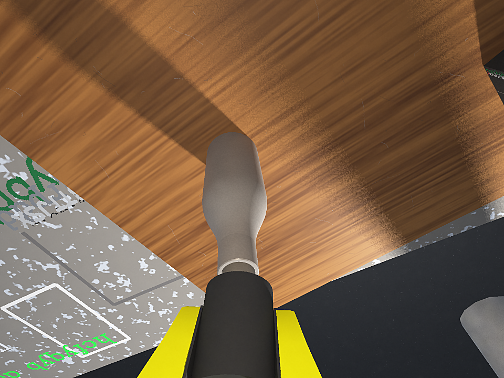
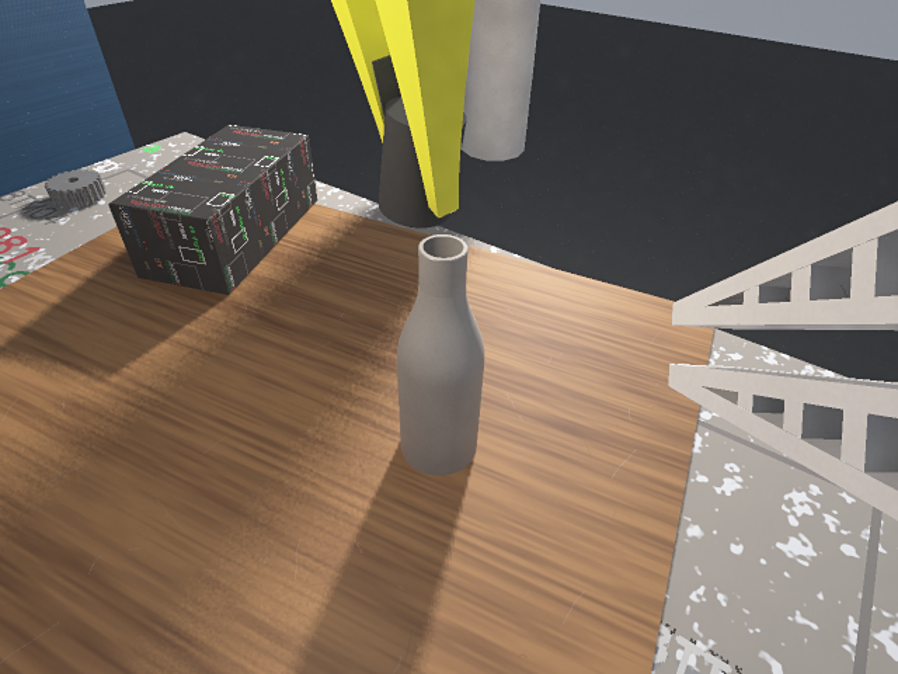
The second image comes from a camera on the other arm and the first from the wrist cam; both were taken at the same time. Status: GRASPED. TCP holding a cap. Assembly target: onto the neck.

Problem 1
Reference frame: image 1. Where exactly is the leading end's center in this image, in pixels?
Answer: (239,291)

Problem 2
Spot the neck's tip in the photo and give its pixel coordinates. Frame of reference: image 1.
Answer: (238,273)

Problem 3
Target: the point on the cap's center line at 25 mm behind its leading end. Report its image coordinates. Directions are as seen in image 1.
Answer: (233,374)

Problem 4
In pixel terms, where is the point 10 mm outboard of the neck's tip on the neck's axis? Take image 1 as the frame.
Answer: (239,295)

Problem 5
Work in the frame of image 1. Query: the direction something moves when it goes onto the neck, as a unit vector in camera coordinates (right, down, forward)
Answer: [-0.08, -0.55, 0.83]

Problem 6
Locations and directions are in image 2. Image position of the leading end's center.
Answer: (414,208)

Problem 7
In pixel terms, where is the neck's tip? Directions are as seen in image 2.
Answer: (443,246)

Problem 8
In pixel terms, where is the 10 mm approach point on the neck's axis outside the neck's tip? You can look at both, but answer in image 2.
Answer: (443,219)

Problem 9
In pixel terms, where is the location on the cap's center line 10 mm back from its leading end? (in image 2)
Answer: (418,177)

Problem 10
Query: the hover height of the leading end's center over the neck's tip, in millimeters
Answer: 16 mm

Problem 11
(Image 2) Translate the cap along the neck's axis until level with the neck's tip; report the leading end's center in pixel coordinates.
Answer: (415,254)

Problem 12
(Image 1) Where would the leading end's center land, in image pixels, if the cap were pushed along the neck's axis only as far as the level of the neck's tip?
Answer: (237,255)

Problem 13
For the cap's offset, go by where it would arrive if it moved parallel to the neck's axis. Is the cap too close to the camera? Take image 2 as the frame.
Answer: Yes.

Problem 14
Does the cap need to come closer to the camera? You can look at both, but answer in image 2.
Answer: No.

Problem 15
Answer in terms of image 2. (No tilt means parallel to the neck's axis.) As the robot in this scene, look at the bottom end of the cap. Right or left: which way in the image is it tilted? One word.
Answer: left

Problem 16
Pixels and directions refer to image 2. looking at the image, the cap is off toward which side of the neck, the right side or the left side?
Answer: the left side

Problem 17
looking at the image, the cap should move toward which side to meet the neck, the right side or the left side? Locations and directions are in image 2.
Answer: the right side
